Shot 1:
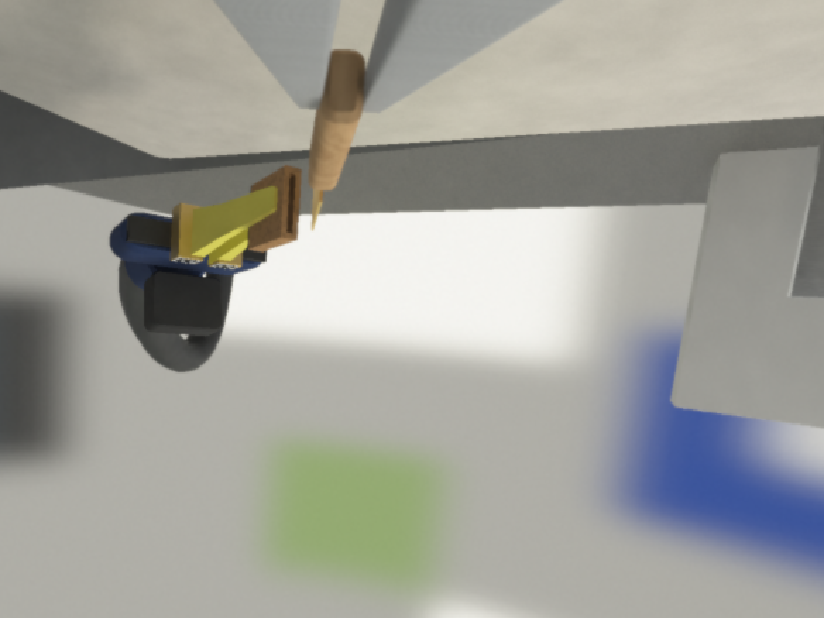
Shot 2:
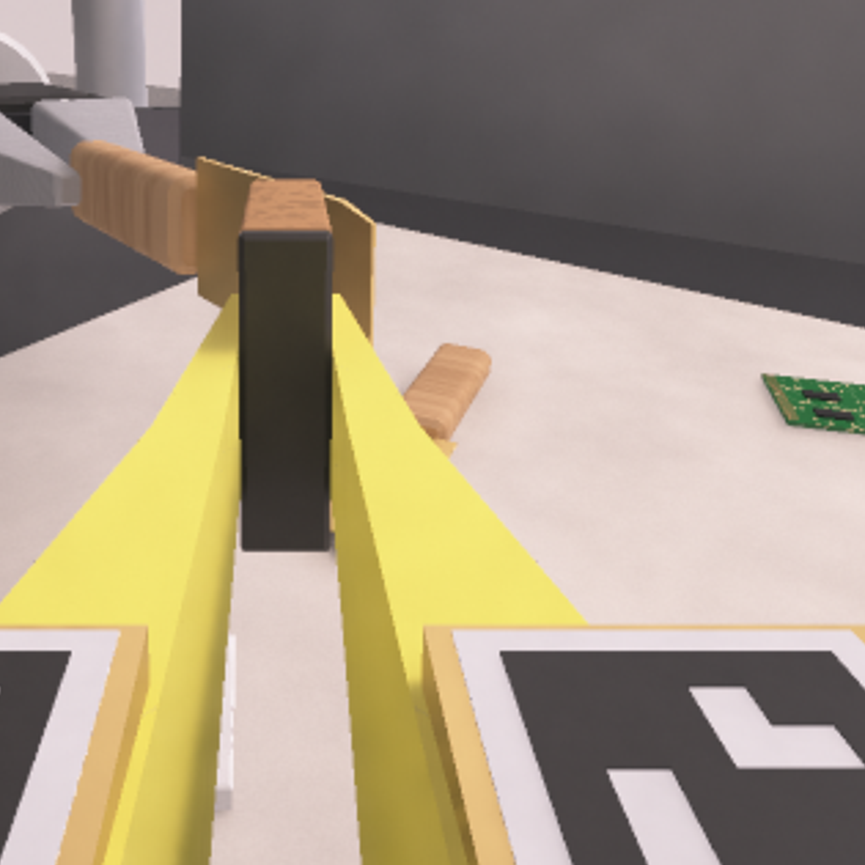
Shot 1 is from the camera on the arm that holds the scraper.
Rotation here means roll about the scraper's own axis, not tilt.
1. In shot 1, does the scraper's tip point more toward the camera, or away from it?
away

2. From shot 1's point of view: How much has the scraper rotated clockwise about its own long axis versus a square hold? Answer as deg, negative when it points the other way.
0

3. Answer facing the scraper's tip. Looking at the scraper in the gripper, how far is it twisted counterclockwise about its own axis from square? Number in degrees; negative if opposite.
0
